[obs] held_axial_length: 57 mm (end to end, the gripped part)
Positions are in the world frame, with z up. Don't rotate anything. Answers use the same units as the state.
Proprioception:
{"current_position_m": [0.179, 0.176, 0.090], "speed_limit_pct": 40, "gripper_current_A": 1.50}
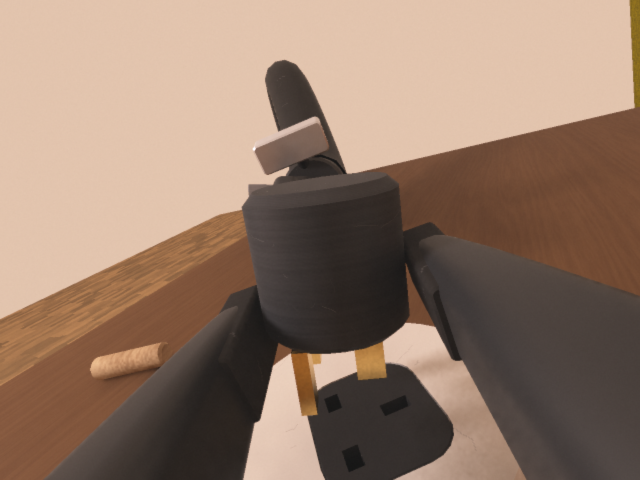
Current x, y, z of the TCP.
[0.179, 0.176, 0.090]
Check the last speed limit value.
40%
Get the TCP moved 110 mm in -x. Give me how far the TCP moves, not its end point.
[-0.110, 0.000, 0.000]
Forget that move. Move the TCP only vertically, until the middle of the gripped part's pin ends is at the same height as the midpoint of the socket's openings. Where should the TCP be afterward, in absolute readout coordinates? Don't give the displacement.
[0.179, 0.176, 0.077]
